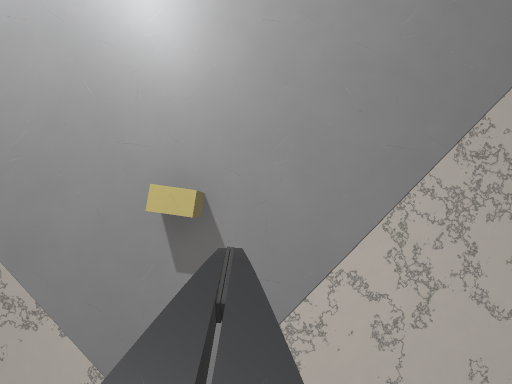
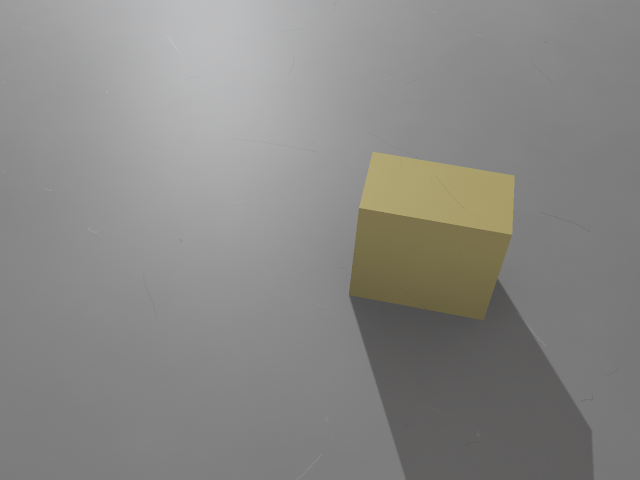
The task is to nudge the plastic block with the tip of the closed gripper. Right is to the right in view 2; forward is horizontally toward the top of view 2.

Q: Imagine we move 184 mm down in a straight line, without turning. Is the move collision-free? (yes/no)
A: yes
